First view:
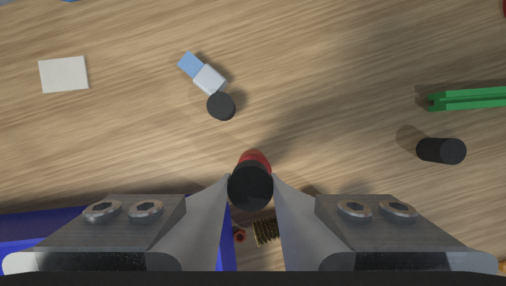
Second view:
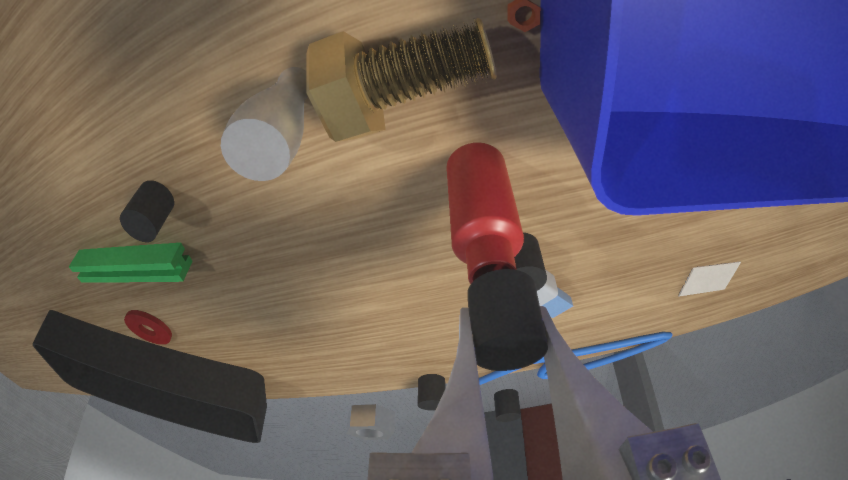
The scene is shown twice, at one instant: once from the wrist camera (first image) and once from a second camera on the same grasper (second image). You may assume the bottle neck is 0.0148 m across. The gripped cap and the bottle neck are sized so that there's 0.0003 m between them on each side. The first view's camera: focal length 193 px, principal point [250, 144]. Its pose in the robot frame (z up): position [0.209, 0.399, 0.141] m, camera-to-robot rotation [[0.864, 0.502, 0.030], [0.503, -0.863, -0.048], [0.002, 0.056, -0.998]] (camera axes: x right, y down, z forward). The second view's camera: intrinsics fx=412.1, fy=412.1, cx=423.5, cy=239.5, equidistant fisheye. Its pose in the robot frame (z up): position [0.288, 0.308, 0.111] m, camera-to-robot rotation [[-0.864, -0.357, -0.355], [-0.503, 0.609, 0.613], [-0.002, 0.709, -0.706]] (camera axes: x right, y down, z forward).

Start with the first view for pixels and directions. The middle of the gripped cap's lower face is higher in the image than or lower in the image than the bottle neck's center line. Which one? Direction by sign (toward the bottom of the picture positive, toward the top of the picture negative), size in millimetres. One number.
-0.8
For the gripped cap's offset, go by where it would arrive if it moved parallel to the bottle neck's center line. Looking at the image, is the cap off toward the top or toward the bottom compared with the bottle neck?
It's off toward the top of the image.
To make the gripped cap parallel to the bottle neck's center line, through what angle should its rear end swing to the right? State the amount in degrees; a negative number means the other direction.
0
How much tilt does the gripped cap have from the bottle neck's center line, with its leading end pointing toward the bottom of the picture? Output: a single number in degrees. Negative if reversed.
0
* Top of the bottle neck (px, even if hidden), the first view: [254, 177]
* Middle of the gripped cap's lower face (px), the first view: [250, 178]
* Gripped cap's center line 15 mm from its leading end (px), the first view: [250, 185]
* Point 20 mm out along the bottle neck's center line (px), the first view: [255, 187]
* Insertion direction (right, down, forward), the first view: [0.00, -0.06, 1.00]
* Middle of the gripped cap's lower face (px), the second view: [501, 290]
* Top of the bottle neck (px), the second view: [492, 277]
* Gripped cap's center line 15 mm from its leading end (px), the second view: [507, 334]
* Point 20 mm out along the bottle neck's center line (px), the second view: [500, 334]
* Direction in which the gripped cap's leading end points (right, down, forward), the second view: [0.00, -0.71, 0.70]
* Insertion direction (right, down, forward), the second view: [0.00, -0.71, 0.71]
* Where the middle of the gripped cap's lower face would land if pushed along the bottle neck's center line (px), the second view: [499, 278]
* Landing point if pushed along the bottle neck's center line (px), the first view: [250, 176]
